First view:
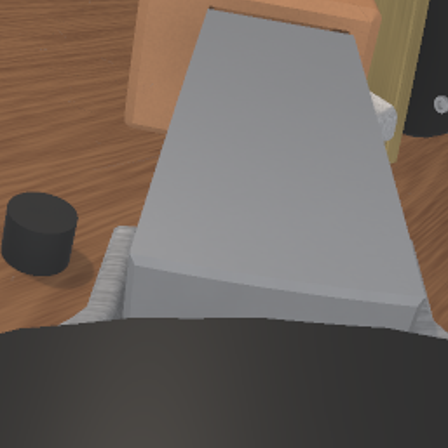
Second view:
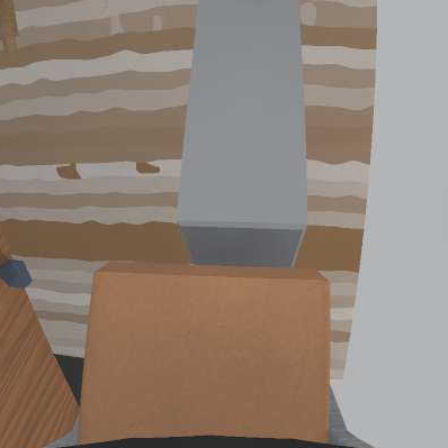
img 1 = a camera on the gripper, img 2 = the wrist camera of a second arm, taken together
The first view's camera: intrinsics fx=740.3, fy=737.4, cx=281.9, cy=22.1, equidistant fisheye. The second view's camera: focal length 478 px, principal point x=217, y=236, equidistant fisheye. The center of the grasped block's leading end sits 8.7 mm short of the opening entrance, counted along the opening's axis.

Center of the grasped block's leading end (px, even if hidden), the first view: x=270, y=73
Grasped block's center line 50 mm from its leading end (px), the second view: x=248, y=62

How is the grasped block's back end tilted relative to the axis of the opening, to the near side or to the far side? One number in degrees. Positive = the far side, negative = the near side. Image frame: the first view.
0

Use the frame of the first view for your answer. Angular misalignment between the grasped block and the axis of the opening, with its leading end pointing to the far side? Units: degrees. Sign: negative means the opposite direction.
0
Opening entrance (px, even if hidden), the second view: x=227, y=291
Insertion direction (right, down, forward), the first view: [0.00, -0.31, 0.95]
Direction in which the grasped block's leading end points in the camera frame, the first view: [0.00, -0.31, 0.95]
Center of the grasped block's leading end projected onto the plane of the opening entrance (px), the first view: x=271, y=59

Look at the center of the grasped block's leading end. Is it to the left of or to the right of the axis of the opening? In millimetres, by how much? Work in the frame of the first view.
0 mm

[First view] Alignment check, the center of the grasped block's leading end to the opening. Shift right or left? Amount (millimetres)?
0 mm

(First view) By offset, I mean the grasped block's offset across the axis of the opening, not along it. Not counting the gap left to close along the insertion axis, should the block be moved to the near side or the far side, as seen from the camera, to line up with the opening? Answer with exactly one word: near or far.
far

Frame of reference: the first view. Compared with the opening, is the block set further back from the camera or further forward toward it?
Further forward
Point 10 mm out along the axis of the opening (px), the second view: x=229, y=245
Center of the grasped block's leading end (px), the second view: x=242, y=251
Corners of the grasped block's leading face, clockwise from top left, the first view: x=211, y=12, x=348, y=36, x=326, y=131, x=195, y=109
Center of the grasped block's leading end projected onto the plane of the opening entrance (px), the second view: x=240, y=292
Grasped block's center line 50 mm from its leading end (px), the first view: x=265, y=200

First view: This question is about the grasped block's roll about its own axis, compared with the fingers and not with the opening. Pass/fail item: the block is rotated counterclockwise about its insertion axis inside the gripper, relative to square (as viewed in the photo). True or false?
False

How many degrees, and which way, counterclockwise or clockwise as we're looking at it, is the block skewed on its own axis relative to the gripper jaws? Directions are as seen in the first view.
8 degrees clockwise

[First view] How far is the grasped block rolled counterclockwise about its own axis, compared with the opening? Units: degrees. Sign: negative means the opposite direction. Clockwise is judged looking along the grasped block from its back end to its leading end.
0
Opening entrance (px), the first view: x=269, y=70
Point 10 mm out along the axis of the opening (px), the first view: x=268, y=88
